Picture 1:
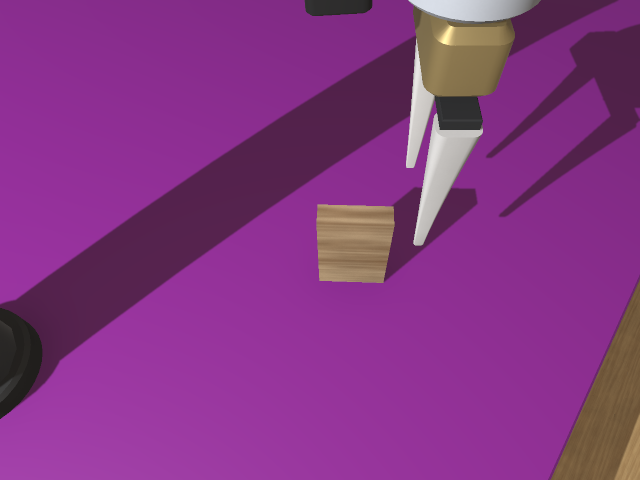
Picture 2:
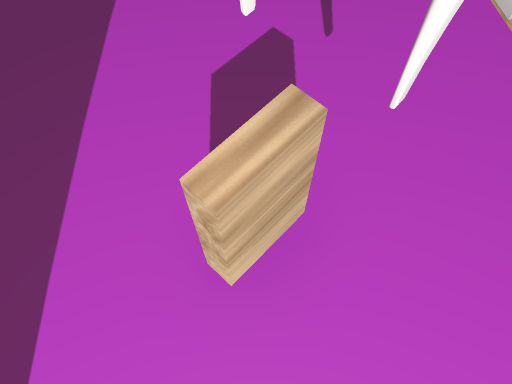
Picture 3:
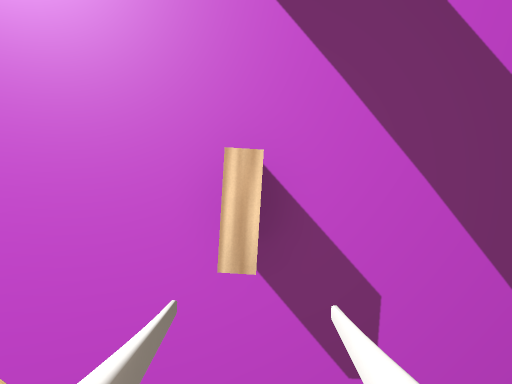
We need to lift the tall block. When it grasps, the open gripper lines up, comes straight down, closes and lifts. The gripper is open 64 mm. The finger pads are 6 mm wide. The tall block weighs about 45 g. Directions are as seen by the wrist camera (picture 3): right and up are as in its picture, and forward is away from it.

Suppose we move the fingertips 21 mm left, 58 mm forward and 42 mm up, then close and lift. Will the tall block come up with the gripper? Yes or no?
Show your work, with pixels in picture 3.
Open fingertips: (161, 201) and (273, 204)
Their height above the table: 30 mm
Way in: clear.
The fingers overlap it by 55 mm from their tips.
Width at the pads: 22 mm
Once gripped, the pads press on it head-on.
Weight: about 45 g
Center of mass: (243, 204), 1 mm horizontally from the middle of where it's gripped
The pads can hold that.
Answer: Yes

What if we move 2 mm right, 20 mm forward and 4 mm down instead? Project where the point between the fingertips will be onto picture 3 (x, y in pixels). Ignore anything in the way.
(257, 304)

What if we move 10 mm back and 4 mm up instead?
(254, 307)

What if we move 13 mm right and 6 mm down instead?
(285, 324)
